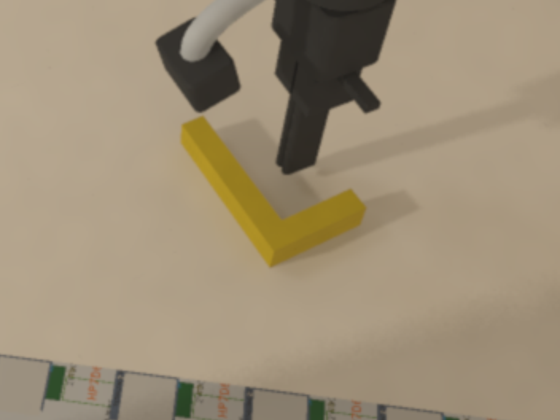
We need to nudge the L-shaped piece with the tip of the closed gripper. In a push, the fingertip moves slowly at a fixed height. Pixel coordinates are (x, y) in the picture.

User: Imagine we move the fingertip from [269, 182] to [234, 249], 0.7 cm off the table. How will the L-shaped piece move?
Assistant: It slides, and turns counterclockwise by about 30° (seen from above).
